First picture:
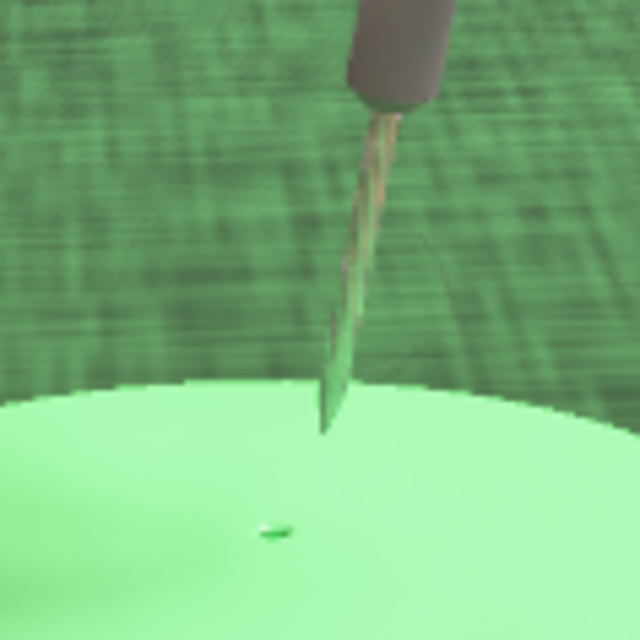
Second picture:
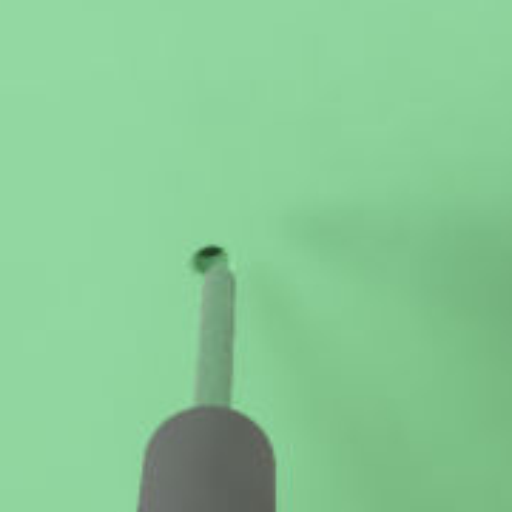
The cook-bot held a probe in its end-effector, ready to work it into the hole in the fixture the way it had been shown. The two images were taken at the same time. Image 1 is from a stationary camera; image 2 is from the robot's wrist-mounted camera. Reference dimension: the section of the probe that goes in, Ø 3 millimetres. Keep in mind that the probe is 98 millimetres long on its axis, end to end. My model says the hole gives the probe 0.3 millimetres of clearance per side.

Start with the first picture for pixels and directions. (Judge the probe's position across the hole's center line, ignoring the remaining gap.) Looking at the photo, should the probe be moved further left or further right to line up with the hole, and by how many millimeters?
Further left, 5 mm
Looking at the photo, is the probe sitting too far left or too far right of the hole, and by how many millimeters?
Too far right, 5 mm
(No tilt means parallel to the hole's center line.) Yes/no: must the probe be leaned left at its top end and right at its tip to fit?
yes
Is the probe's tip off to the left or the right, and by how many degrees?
The left, 10°
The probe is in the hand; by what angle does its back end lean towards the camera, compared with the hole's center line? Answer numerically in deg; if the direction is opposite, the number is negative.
4
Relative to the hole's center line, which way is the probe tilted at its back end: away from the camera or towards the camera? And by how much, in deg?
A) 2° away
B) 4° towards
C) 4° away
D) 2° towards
B
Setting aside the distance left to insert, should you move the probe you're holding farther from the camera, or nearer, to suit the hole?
Farther
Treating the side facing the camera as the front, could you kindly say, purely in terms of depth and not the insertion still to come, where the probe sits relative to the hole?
In front of it
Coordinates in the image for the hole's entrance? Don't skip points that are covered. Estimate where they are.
(273, 531)
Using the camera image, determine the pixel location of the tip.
(323, 435)
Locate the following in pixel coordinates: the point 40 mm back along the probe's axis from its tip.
(393, 73)
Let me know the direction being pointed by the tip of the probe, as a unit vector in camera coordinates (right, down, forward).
[-0.12, 0.82, 0.56]
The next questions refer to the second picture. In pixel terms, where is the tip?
(220, 262)
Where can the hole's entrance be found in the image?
(212, 264)
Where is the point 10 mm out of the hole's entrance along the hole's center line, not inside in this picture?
(219, 318)
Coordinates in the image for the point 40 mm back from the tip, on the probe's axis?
(208, 474)
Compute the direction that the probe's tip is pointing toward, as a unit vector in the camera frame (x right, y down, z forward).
[-0.02, -0.27, 0.96]
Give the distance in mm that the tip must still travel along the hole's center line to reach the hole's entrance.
13 mm
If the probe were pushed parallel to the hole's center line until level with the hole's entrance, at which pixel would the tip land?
(210, 194)
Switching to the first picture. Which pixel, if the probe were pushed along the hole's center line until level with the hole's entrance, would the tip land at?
(322, 550)
